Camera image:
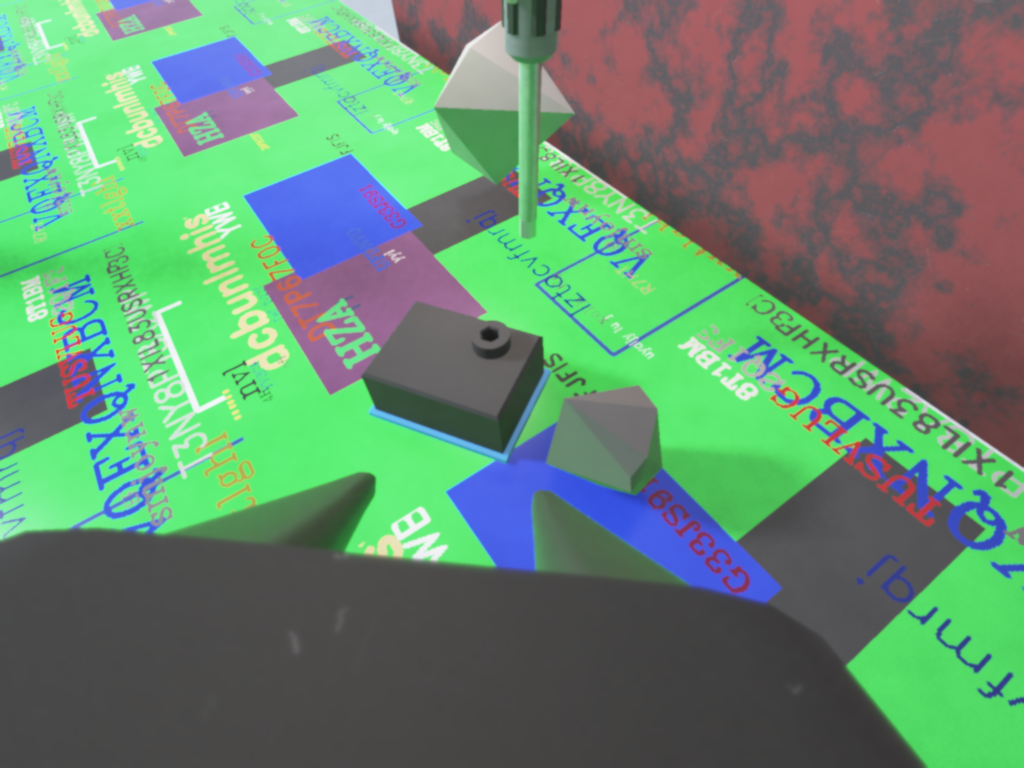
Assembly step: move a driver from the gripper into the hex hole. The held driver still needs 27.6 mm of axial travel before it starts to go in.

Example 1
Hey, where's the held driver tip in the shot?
(527, 235)
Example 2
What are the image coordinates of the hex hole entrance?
(490, 334)
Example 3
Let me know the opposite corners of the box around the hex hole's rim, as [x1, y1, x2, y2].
[481, 327, 498, 340]
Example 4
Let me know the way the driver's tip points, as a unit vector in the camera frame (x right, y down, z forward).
[0.01, 0.67, 0.74]
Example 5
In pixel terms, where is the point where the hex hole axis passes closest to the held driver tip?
(484, 292)
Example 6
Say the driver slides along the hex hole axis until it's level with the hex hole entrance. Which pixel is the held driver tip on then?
(529, 278)
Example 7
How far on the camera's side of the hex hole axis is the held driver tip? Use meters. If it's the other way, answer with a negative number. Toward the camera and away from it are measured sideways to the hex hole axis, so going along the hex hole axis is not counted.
-0.037
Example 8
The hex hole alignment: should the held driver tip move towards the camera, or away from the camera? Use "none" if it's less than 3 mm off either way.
towards
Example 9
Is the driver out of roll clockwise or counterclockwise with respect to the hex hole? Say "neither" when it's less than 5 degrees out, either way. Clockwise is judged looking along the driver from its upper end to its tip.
neither
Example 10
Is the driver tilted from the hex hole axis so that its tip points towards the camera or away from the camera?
towards
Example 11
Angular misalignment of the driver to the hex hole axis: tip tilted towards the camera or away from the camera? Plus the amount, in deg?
5 degrees towards
